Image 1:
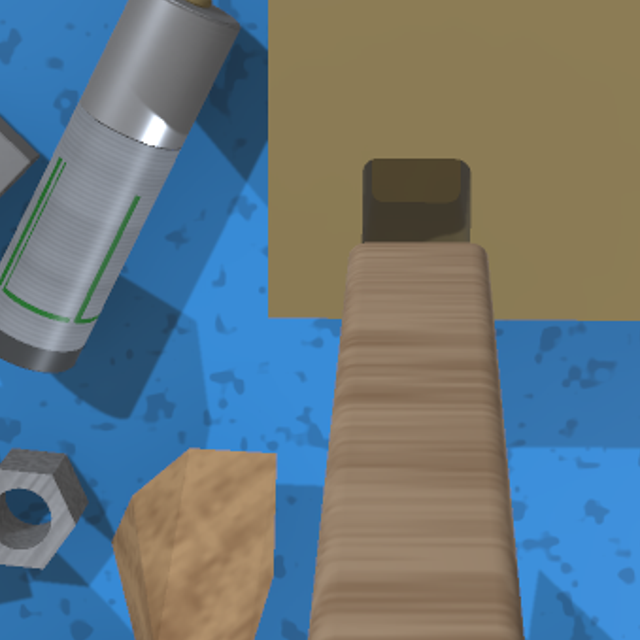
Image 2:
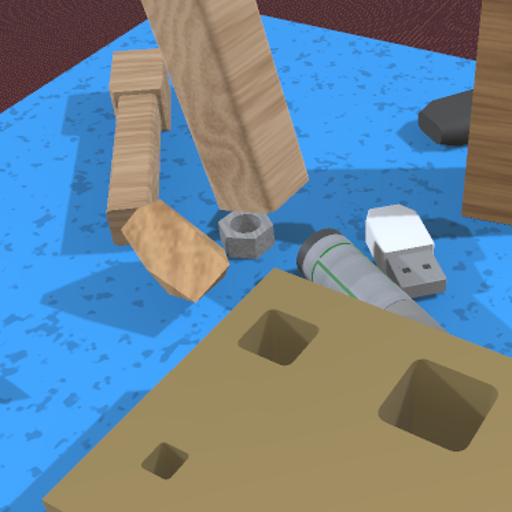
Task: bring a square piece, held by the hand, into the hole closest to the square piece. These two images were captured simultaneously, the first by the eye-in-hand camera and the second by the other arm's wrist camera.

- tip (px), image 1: (418, 303)
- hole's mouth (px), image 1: (416, 212)
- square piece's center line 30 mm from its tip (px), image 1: (416, 580)
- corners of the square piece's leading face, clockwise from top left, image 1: (348, 242), (488, 242), (486, 362), (350, 362)
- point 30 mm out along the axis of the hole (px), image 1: (416, 296)
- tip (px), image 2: (264, 193)
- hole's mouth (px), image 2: (278, 336)
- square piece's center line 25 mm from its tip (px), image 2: (211, 38)
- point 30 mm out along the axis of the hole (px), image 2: (265, 202)
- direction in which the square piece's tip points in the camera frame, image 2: [0.23, 0.79, 0.57]
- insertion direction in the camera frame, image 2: [0.01, 0.72, 0.69]
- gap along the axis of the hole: 32.0 mm
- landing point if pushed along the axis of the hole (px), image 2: (278, 336)
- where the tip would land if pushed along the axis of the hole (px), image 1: (417, 212)
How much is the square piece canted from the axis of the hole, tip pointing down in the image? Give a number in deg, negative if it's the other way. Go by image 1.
-15.4
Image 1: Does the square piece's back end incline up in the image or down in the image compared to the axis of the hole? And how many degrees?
down, 15.4°
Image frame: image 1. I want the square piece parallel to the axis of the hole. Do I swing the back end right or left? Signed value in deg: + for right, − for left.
0.3
